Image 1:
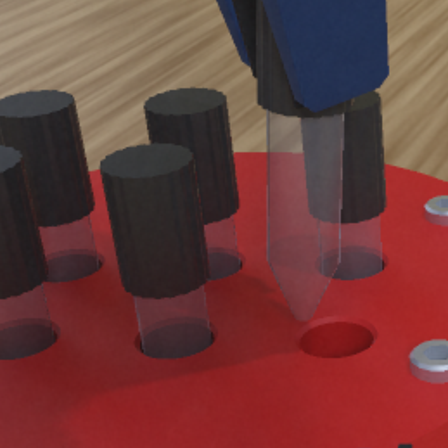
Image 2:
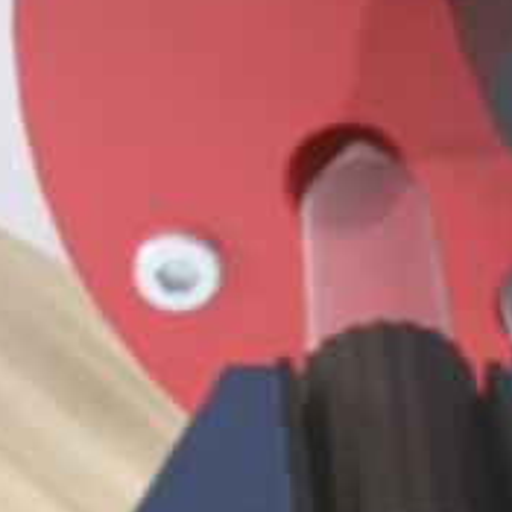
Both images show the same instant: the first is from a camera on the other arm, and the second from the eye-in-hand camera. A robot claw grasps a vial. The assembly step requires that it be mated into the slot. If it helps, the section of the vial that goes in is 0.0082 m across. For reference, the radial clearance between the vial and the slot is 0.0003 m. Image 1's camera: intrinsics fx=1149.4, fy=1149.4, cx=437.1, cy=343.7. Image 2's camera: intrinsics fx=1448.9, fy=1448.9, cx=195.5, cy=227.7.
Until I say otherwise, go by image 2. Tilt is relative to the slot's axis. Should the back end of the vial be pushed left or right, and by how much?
Right, 3°

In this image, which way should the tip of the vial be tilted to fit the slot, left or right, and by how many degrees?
Left, 3 degrees

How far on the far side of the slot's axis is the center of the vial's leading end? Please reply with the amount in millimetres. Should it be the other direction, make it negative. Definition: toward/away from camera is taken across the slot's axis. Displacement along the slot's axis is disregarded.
-3.7

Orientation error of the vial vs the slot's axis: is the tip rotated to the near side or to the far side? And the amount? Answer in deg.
5° to the near side

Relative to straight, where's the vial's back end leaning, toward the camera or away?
It's leaning away from the camera.
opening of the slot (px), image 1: (336, 336)
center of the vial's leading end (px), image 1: (303, 316)
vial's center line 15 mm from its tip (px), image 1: (304, 198)
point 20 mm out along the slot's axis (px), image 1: (323, 182)
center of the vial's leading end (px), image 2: (359, 155)
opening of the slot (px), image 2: (348, 181)
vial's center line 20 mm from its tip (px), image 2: (377, 327)
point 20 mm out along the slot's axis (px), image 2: (373, 323)
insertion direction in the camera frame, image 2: [0.01, -0.47, 0.88]
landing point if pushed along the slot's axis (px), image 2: (354, 133)
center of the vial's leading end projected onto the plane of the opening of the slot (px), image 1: (305, 344)
